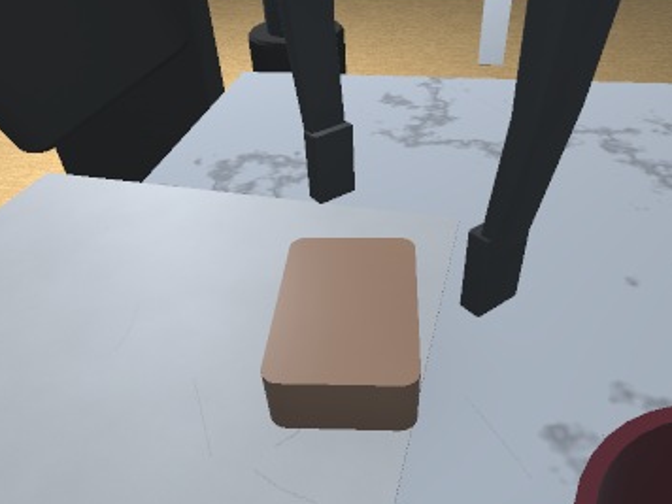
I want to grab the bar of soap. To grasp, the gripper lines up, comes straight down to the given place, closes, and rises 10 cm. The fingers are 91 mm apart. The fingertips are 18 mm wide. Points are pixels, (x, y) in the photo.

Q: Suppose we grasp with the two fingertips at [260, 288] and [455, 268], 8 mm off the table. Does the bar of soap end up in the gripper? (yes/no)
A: yes
